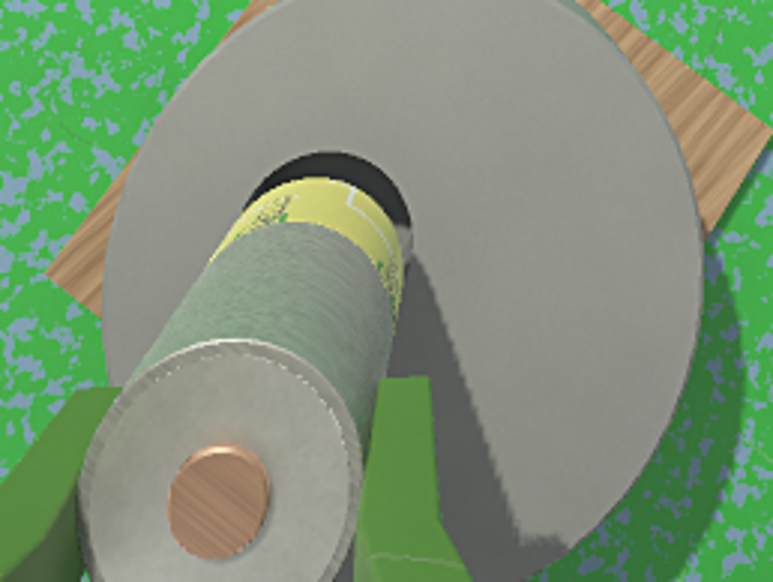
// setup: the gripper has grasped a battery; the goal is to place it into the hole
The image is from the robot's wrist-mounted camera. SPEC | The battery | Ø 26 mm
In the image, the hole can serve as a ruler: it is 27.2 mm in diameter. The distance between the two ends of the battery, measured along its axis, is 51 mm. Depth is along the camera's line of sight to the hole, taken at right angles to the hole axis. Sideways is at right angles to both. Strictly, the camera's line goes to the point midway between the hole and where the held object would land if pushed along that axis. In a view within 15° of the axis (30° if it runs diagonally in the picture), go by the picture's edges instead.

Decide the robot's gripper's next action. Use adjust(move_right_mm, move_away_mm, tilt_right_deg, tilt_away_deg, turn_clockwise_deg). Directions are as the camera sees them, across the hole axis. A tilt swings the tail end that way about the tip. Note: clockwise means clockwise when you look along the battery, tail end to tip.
adjust(0.1, 0.3, 0, 0, 0)

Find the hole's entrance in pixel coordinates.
[323, 245]

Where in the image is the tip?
[310, 275]

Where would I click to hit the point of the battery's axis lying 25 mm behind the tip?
[275, 362]

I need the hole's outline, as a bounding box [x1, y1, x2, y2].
[233, 151, 413, 343]

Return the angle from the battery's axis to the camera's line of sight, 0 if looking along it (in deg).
22

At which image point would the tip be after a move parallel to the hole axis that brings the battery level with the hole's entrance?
[324, 243]
